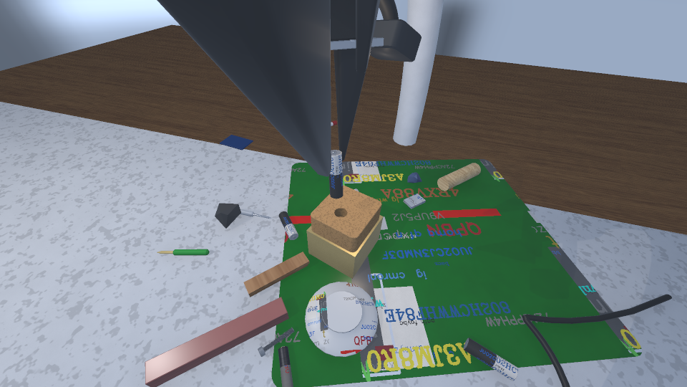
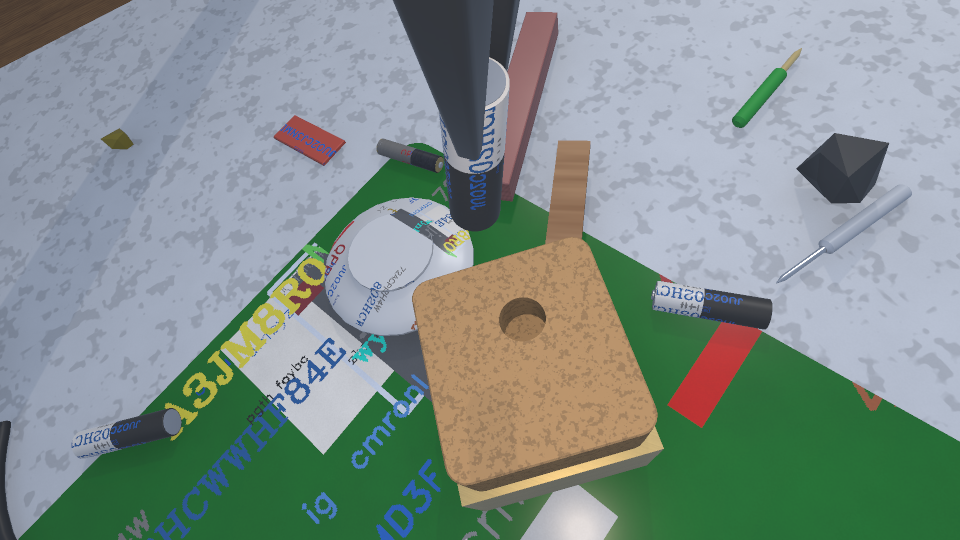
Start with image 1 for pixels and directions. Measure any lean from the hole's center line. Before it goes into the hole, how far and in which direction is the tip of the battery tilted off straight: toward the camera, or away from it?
10° toward the camera

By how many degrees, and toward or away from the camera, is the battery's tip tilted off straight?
10 degrees, toward the camera.

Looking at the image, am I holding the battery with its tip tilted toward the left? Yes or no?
No

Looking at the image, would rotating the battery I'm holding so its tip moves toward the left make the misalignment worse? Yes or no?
No

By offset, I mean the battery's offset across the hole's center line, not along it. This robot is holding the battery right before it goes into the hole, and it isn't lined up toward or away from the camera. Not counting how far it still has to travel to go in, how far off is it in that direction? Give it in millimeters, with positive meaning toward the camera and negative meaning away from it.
+17.0 mm

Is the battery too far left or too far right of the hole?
left

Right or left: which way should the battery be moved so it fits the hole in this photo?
right

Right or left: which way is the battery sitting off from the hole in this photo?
left
